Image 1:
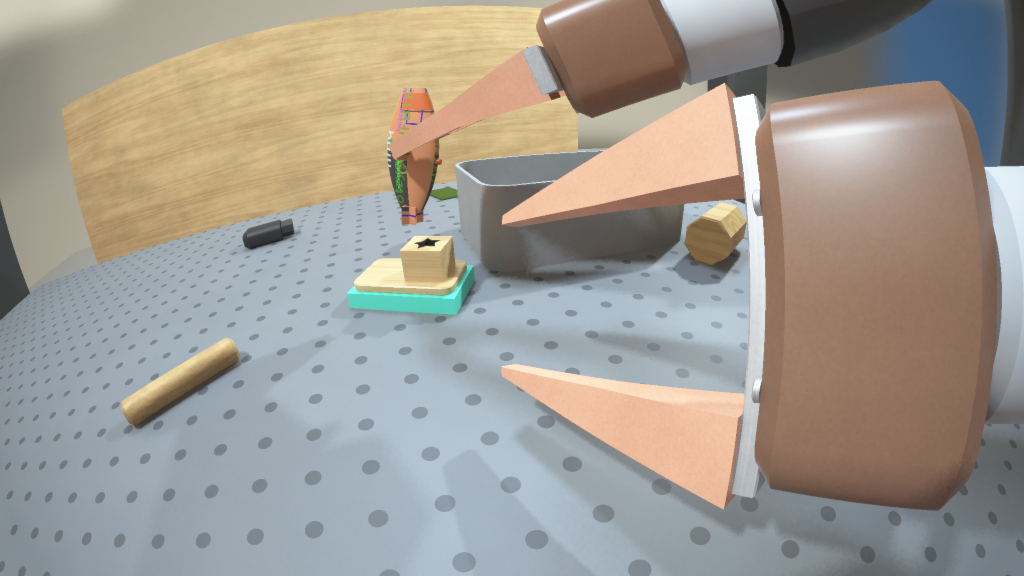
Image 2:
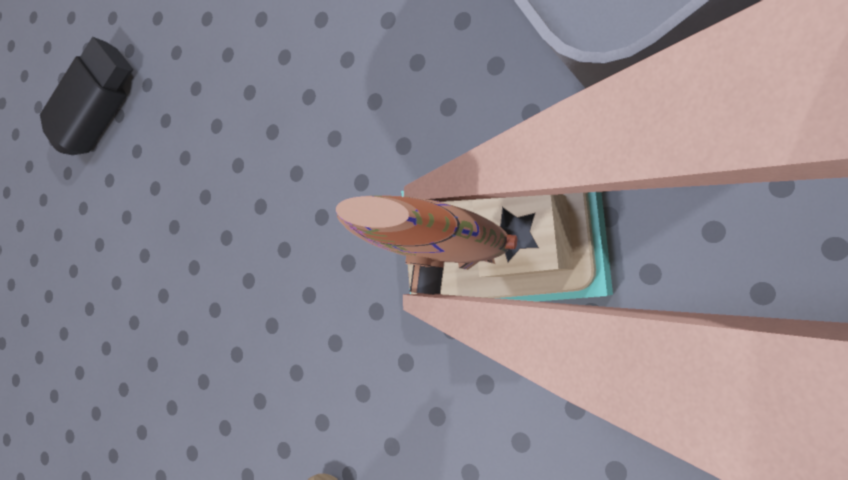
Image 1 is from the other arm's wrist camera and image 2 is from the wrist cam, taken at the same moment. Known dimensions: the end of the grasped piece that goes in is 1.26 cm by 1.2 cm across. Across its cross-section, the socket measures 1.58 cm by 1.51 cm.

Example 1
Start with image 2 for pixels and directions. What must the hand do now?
Tilt the grasped piece's back end 3° down in the image and 6° away from the camera, pivoting on its tip. Turn it 12° counterclockwise, as seen from its back end. Move the grasped piece 5.5 mm up in the image and 4.5 mm towards the camera. Then push it straight in.
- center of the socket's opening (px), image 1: (426, 243)
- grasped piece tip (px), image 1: (411, 222)
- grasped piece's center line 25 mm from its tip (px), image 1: (411, 177)
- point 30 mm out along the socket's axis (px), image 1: (420, 191)
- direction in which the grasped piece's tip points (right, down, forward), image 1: [-0.09, 0.88, 0.46]
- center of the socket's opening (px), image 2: (513, 233)
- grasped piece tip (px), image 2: (478, 247)
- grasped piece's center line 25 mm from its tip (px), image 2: (452, 238)
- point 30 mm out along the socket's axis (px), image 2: (475, 225)
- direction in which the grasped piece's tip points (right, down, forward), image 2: [0.33, 0.10, 0.94]
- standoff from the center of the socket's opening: 13.9 mm
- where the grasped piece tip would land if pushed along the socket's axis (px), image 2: (496, 250)
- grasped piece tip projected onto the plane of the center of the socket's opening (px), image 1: (414, 245)
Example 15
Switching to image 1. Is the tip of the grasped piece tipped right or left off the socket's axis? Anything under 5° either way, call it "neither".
left
